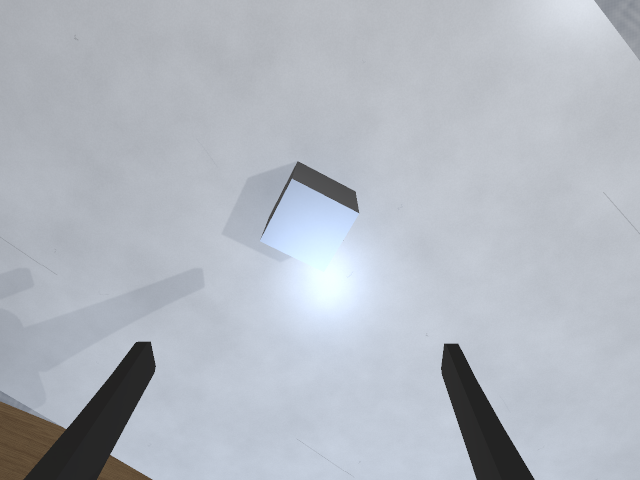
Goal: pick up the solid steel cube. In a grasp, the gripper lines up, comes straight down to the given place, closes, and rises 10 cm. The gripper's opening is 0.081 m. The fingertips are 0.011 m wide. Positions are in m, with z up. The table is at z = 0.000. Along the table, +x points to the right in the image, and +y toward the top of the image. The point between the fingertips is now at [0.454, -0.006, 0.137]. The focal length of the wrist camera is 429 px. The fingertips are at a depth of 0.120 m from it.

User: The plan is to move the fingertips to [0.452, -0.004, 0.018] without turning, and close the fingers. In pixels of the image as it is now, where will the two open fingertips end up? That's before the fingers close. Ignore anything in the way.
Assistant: [233, 208] and [385, 208]

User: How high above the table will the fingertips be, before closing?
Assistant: 0.018 m

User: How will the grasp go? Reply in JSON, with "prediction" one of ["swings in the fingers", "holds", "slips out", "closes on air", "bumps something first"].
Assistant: {"prediction": "holds"}
